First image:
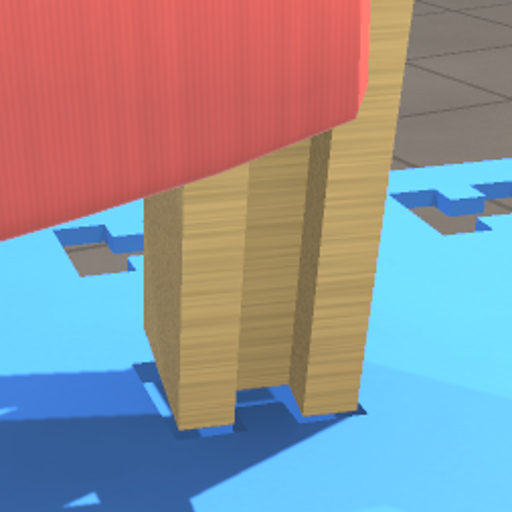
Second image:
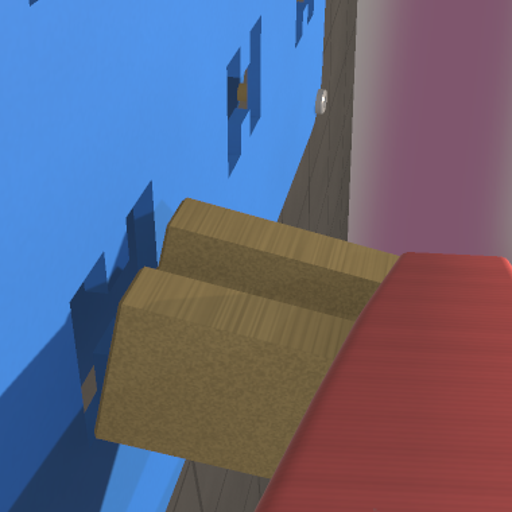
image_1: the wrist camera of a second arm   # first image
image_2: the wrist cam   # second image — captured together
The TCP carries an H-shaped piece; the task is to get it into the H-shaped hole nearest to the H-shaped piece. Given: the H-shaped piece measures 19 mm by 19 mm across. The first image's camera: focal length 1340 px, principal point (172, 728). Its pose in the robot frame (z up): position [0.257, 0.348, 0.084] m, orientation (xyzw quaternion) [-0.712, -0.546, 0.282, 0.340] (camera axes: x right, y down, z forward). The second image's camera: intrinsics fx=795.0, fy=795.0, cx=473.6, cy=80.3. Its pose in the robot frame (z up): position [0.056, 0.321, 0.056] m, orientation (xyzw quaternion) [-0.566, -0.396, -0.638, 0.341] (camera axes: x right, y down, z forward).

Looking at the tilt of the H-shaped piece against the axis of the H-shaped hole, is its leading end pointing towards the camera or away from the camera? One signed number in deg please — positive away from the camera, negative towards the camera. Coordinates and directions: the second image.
-7.8
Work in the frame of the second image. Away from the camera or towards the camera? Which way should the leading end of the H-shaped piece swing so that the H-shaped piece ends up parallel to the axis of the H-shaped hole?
away
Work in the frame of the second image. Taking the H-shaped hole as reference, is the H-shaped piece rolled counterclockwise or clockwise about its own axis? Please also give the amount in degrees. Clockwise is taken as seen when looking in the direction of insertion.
clockwise, 2.7 degrees
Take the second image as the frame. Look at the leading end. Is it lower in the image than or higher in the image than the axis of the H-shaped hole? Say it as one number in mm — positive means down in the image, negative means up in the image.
0.1
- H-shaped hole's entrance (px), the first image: (244, 387)
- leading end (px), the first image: (246, 371)
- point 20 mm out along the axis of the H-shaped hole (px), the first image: (245, 199)
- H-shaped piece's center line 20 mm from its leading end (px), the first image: (258, 194)
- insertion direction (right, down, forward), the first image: [0.03, 0.79, 0.61]
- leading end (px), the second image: (140, 310)
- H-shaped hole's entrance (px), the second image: (122, 307)
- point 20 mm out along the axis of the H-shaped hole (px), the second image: (300, 326)
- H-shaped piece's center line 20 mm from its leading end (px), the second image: (312, 354)
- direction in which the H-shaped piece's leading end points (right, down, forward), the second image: [-0.95, -0.29, -0.13]
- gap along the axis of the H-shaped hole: 2.0 mm
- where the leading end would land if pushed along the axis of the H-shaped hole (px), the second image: (122, 308)
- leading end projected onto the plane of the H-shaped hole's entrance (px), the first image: (246, 388)
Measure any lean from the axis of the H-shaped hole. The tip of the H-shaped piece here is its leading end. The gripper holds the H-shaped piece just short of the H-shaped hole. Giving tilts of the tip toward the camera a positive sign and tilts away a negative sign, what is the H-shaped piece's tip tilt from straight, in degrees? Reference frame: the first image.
-10.9°
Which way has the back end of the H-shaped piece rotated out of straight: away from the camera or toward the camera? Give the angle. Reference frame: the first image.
Toward the camera, 10.9°
